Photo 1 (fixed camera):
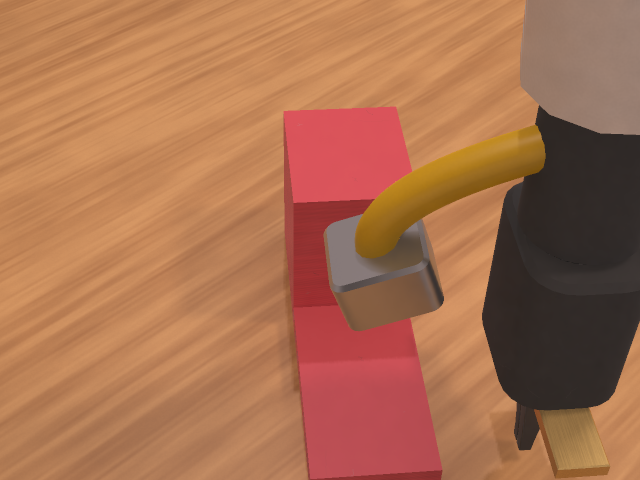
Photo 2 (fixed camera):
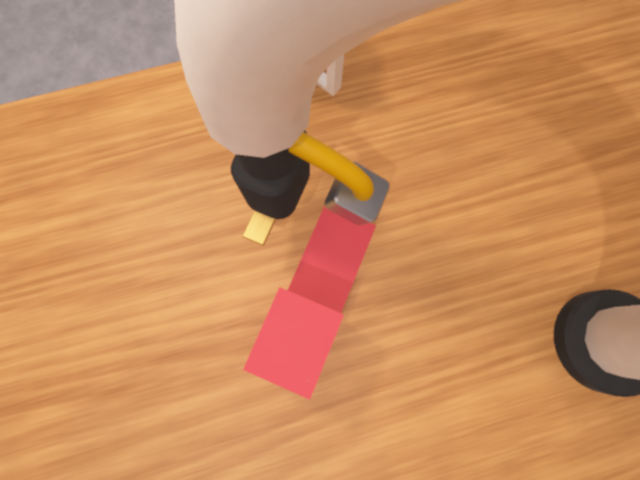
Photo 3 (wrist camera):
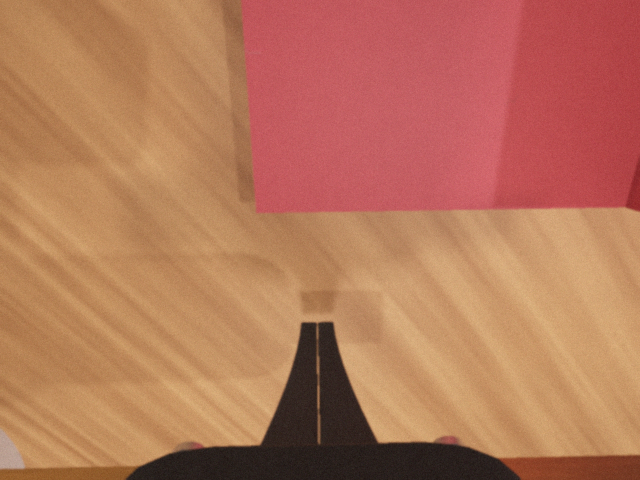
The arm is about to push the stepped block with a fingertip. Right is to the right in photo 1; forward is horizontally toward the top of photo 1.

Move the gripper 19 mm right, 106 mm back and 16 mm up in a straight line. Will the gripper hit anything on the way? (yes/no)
yes
